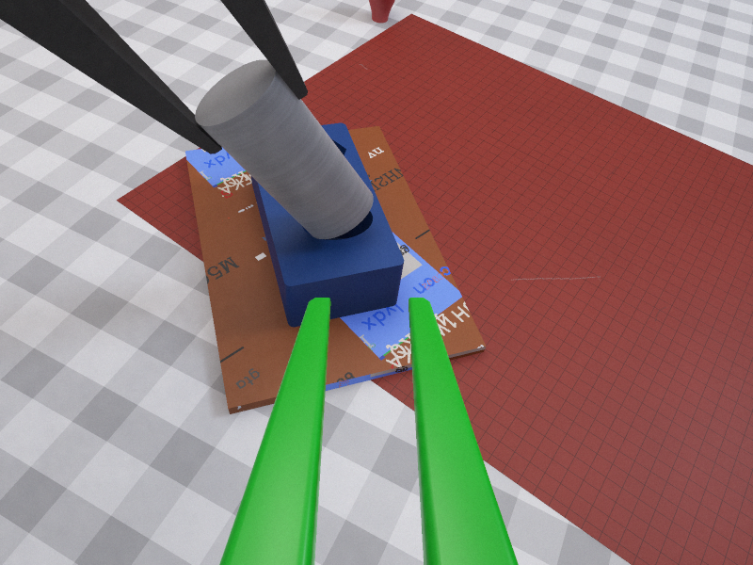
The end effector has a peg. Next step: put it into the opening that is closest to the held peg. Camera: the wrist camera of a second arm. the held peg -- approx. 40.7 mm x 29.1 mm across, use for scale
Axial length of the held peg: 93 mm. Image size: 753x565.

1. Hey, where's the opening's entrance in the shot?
(337, 220)

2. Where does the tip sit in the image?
(340, 212)

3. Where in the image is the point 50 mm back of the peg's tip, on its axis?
(290, 156)

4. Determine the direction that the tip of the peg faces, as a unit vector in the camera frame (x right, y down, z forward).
[0.41, 0.43, 0.80]

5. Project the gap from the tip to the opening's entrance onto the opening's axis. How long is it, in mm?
12.2 mm

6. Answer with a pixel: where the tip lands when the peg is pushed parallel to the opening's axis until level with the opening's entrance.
(339, 228)

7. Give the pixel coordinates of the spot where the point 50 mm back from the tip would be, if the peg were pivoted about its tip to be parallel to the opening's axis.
(342, 138)

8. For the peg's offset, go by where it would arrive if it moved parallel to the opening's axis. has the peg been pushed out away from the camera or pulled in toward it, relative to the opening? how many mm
pulled in toward the camera, 6.1 mm

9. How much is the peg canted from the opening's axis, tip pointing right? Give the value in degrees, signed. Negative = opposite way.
29

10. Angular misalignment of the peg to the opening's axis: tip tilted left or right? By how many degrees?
right, 29°

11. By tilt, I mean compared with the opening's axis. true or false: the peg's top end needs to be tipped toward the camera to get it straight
false

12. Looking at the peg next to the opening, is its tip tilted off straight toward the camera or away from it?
Its tip is tilted off away from the camera.

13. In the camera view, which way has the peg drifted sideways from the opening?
To the right

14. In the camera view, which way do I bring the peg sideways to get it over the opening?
To the left
